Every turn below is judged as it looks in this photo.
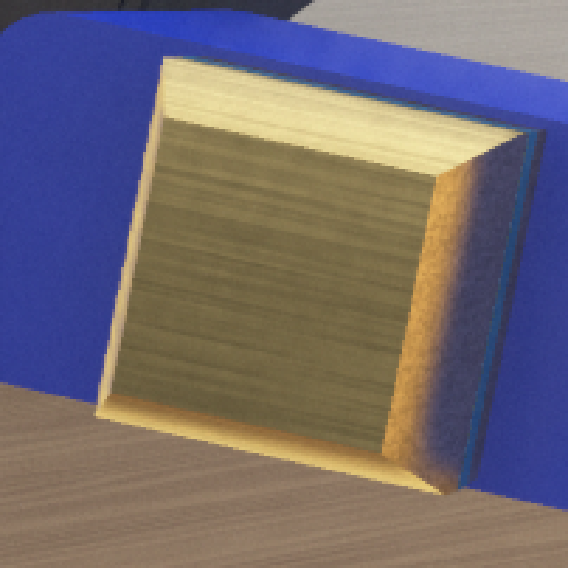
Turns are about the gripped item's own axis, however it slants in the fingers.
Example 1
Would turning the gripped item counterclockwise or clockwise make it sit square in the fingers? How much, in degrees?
clockwise, 25°
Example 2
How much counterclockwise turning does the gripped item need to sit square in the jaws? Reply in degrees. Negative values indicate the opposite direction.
-25
